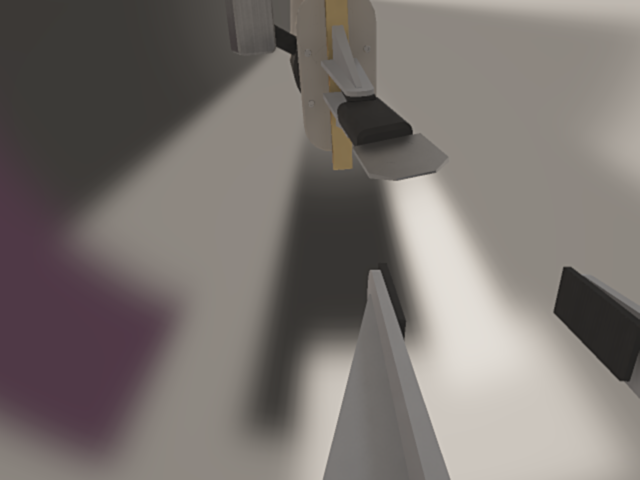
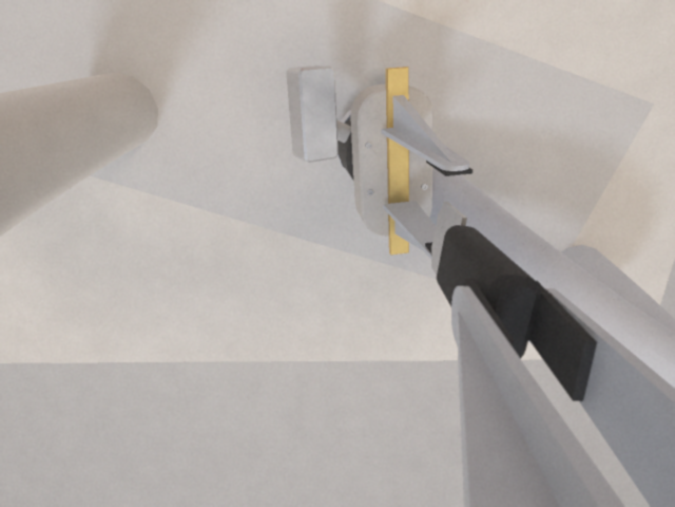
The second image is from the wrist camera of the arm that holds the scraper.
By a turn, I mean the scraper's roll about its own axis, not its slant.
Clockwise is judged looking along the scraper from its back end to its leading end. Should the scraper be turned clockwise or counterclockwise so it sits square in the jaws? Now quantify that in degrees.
Counterclockwise, 6°
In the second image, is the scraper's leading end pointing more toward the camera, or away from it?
Away
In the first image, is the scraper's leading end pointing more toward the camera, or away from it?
Toward
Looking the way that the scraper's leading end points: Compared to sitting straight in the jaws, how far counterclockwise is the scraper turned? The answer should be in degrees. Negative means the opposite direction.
-6
